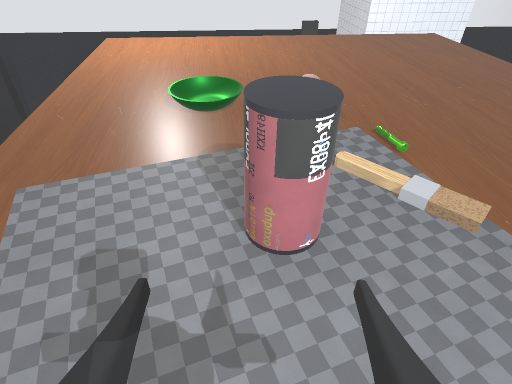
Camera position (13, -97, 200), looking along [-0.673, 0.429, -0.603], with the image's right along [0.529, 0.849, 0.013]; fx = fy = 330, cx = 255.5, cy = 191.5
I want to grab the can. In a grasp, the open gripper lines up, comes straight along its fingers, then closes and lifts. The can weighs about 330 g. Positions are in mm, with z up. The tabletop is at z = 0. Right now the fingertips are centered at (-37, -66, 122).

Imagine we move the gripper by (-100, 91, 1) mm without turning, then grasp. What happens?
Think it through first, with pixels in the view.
Open fingertips: (244, 102) and (341, 104)
Their height above the table: 123 mm
Way in: clear.
The fingers overlap it by 11 mm from their tips.
They meet a corner or a slope.
That's too steep for friction to hold.
Answer: It slips out as the fingers close.

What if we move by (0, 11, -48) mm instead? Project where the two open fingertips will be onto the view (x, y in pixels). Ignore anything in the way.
(198, 350) and (351, 351)
